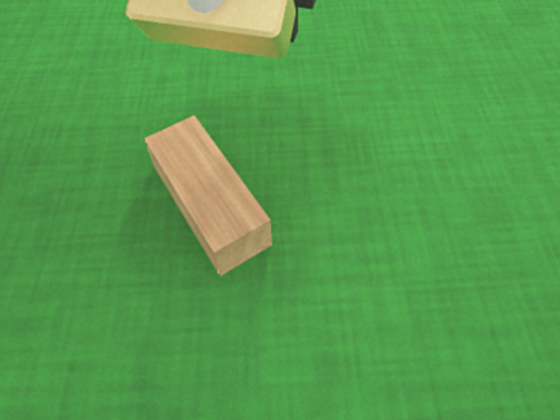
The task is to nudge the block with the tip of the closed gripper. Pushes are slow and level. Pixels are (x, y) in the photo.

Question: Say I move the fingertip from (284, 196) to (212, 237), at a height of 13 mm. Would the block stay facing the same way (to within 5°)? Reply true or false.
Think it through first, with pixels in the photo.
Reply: In the photo, it goes mostly left.
The center of mass is at (206, 190).
The push's line passes below the center of mass.
Pushing left, below the center of mass, turns it clockwise.
Answer: false
